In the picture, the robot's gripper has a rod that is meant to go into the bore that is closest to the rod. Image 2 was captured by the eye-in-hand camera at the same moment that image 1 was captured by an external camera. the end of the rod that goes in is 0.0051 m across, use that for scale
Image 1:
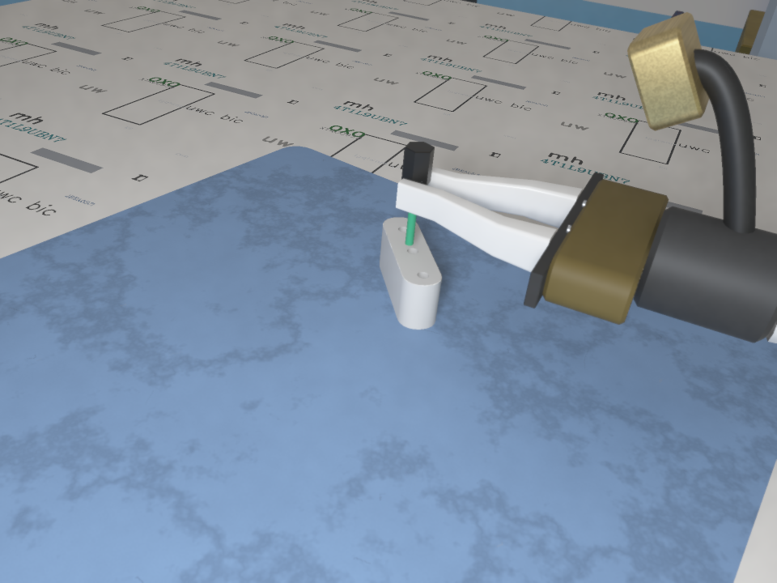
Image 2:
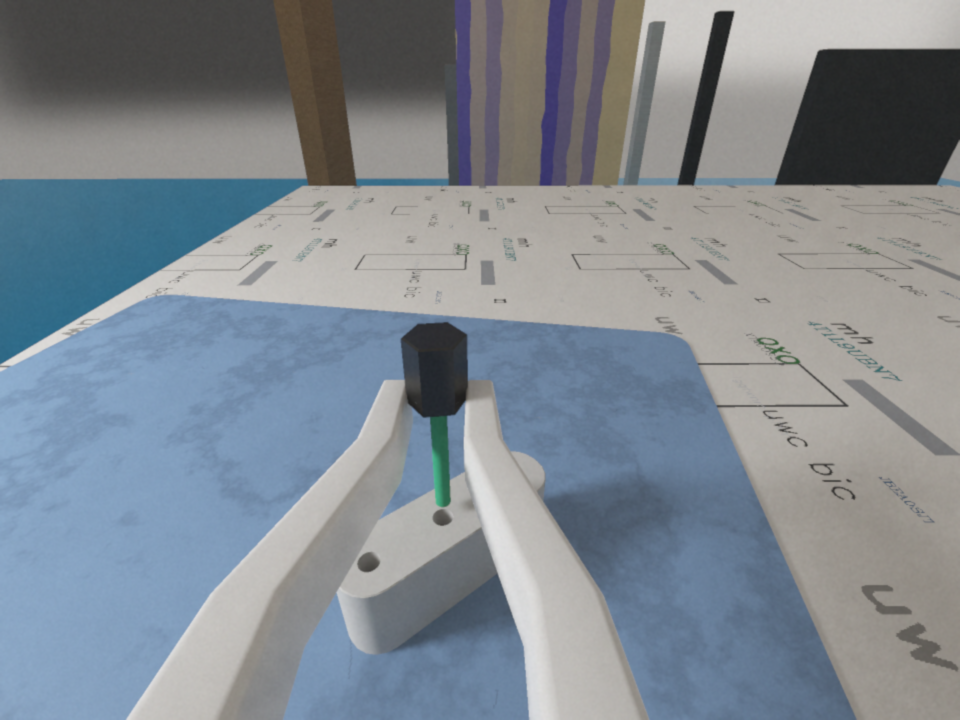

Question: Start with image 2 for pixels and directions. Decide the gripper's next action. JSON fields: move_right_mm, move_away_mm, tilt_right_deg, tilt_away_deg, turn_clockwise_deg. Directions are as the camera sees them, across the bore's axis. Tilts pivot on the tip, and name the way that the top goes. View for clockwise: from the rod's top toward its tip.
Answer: {"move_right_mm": -0.4, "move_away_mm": -2.9, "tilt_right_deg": 0, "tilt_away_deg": 0, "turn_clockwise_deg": 0}
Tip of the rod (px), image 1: [409, 243]
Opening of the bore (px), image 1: [412, 251]
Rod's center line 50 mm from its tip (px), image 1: [417, 168]
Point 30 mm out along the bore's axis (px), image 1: [417, 207]
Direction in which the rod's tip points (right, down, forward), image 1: [-0.08, 0.82, 0.56]
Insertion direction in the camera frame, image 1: [-0.08, 0.82, 0.57]
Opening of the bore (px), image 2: [442, 517]
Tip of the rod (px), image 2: [443, 501]
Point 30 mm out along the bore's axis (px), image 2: [438, 450]
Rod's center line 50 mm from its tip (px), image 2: [436, 376]
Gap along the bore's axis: 4.3 mm
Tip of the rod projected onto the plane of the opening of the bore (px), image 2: [443, 510]
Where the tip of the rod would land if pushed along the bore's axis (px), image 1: [408, 249]
